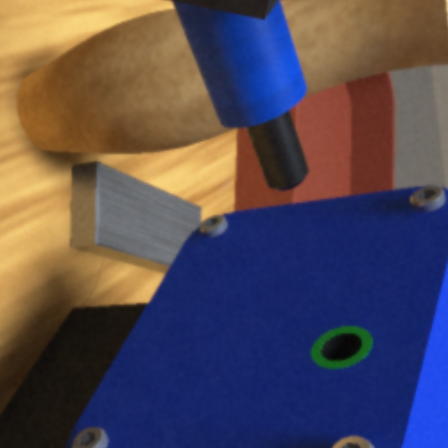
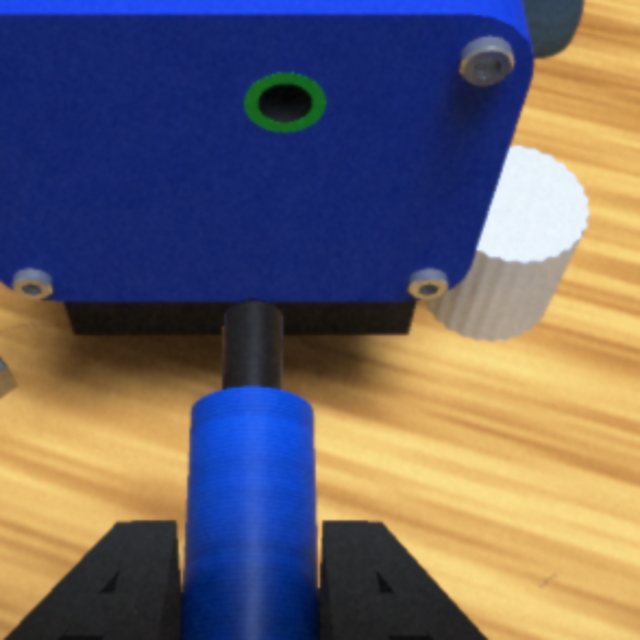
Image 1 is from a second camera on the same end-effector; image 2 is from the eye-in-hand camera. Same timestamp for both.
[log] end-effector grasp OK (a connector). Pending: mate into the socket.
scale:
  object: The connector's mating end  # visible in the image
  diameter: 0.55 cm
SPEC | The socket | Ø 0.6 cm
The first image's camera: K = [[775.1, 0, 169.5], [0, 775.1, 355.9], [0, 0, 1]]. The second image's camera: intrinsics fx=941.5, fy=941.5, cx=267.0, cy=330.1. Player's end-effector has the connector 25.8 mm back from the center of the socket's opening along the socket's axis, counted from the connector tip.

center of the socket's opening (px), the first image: (341, 347)
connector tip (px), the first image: (289, 182)
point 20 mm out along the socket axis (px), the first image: (301, 233)
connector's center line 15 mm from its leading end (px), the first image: (251, 71)
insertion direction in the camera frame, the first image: [0.39, 0.72, 0.58]
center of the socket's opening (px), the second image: (285, 103)
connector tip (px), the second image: (253, 309)
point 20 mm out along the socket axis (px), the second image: (287, 255)
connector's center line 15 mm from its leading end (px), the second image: (251, 457)
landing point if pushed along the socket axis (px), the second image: (255, 107)
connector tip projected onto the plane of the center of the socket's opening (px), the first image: (342, 331)
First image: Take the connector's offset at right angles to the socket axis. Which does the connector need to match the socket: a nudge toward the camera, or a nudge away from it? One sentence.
It needs a nudge toward the camera.
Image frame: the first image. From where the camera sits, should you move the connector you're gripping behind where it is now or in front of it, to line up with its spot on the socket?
In front
